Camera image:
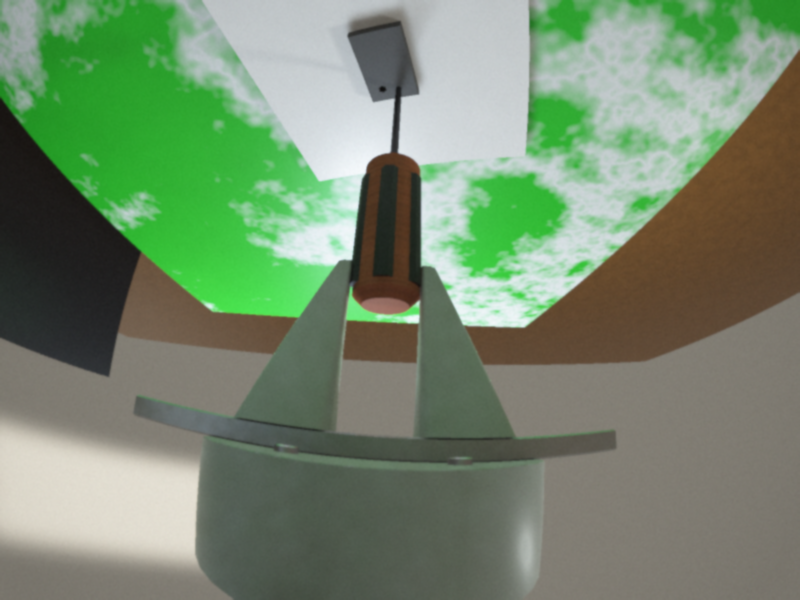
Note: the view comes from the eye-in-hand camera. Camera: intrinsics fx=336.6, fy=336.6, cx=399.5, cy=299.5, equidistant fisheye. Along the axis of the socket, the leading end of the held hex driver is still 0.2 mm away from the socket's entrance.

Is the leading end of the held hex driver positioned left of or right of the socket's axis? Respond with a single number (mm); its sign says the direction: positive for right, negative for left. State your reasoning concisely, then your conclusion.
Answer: Tip at [398, 88], socket at [382, 89]
Gap along the axis ≈ 0.2 mm
Pushed straight in, it lands at [398, 88]
Its miss has a component of 16.0 px right
Scale that way ≈ 2.1 px/mm
Offset = 16.0 / 2.1 = 7.6 mm
=> 7.6
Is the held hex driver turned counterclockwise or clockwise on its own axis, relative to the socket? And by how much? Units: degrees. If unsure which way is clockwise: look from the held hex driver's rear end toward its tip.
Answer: Can't tell exactly from this view: somewhere between 47° clockwise and 3° clockwise. A closer look or another angle would help.
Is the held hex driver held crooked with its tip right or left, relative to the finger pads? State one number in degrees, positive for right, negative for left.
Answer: -1
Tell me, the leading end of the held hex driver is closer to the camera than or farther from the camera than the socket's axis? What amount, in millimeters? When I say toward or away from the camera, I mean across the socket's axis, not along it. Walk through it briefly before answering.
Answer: Tip at [398, 88], socket at [382, 89]
Gap along the axis ≈ 0.2 mm
Pushed straight in, it lands at [398, 88]
Its miss has a component of 2.2 px closer to the camera
Scale that way ≈ 1.66 px/mm
Offset = 2.2 / 1.66 = 1.3 mm
=> 1.3 mm closer
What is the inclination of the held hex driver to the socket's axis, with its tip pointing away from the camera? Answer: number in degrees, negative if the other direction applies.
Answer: 0
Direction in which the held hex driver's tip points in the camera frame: [0.03, -0.93, 0.37]
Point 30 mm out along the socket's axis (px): [377, 126]
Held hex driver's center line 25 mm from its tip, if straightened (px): [396, 118]
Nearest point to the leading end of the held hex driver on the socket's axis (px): [382, 89]
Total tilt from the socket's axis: 0°
